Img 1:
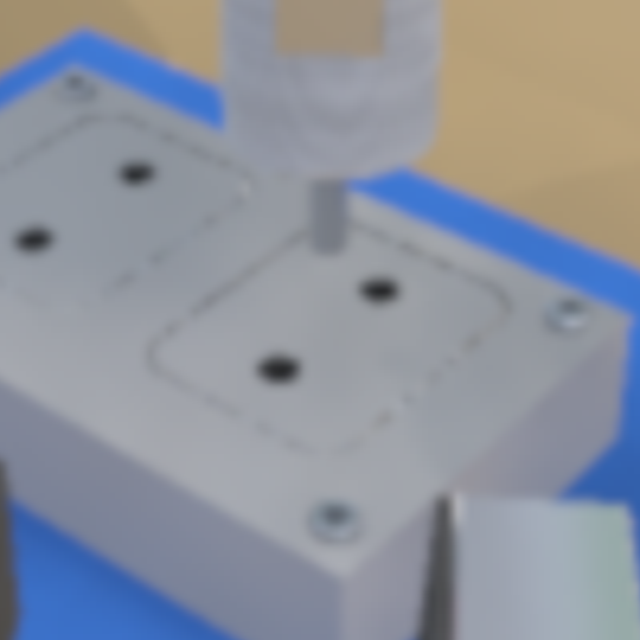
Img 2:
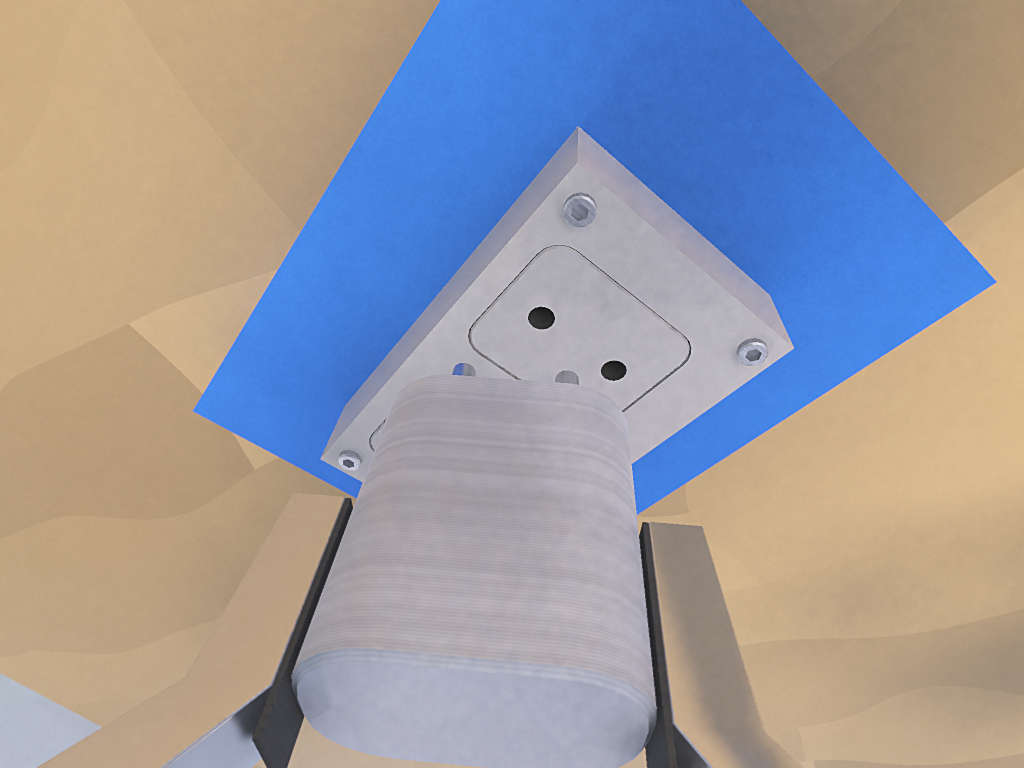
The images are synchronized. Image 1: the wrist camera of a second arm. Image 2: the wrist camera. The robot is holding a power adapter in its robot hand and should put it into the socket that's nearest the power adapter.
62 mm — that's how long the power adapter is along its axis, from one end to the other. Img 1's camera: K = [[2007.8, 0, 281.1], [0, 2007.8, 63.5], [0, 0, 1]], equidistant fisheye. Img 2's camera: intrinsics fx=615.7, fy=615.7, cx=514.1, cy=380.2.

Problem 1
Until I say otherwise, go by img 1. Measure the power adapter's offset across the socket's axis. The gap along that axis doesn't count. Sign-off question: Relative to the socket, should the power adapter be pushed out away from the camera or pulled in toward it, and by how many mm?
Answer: In toward the camera, 11.5 mm
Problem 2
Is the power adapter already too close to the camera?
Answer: No
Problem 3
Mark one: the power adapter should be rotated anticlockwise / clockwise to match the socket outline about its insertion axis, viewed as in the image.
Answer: clockwise
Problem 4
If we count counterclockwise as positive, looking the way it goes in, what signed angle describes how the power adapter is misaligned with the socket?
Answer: 36°
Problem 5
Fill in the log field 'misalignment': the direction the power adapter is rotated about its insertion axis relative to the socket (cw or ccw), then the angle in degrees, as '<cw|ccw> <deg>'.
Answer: ccw 36
